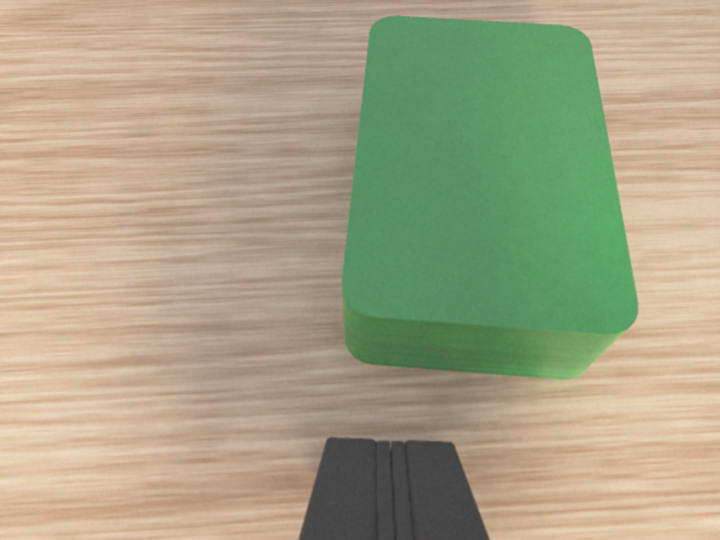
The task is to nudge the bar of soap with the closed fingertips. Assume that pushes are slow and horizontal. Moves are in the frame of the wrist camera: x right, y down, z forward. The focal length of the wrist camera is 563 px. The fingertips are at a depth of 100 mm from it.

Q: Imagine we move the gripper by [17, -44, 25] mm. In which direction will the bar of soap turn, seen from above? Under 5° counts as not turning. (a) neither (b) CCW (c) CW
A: a

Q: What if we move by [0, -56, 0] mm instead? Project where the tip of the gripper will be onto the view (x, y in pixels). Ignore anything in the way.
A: [388, 170]

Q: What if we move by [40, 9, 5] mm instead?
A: [604, 526]

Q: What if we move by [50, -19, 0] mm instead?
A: [670, 375]
